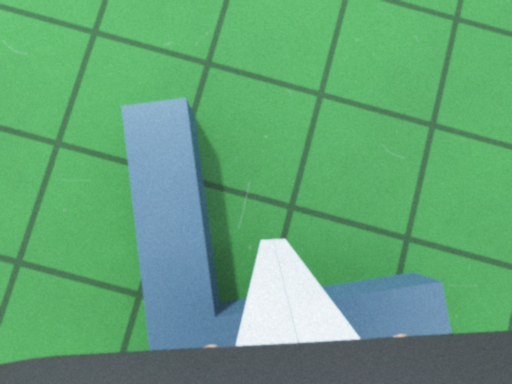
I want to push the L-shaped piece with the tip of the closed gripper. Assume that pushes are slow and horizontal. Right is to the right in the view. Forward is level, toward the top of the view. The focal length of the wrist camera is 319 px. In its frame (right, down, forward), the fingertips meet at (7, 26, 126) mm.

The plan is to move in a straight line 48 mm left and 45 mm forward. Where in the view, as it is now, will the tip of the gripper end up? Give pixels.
(152, 144)

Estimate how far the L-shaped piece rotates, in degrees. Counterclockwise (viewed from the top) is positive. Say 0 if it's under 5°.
11
